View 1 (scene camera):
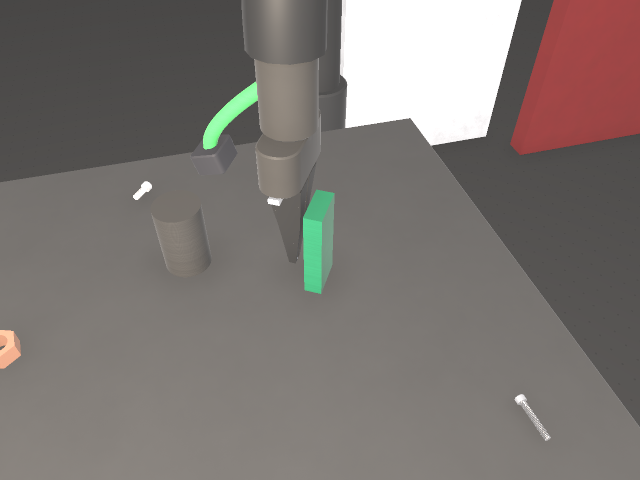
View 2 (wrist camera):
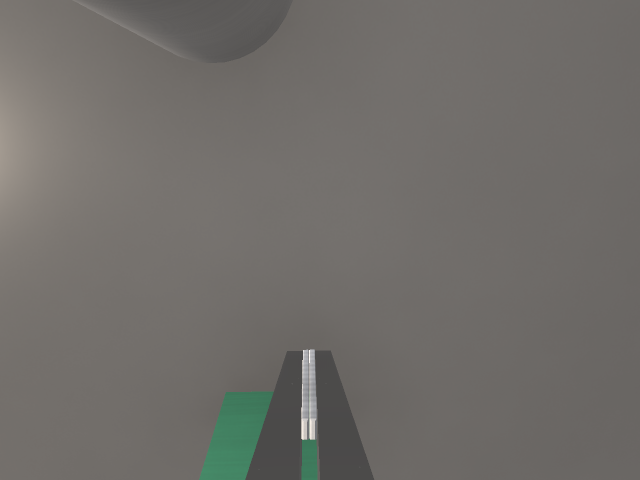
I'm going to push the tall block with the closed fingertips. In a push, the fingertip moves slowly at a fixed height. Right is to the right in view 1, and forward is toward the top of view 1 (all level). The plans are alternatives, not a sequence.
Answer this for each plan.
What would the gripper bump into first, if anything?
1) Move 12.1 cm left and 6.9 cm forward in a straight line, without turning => Nothing
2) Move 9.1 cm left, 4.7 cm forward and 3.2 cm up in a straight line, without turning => Nothing
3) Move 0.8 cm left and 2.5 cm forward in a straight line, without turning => Nothing
